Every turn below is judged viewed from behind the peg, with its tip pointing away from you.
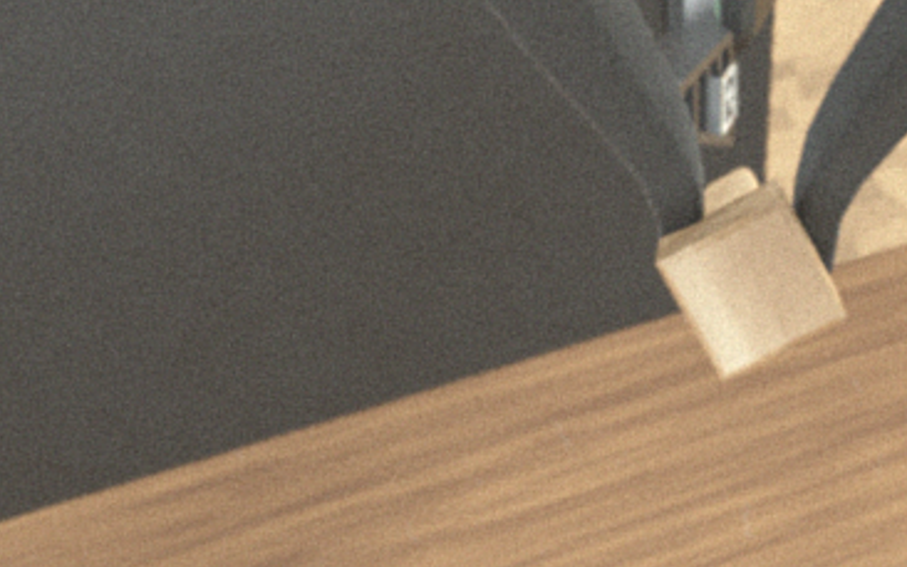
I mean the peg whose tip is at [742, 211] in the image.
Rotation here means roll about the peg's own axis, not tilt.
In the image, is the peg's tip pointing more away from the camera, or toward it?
Away
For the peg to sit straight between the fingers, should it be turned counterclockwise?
No
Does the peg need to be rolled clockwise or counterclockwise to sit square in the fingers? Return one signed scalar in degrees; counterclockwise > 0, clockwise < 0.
-28
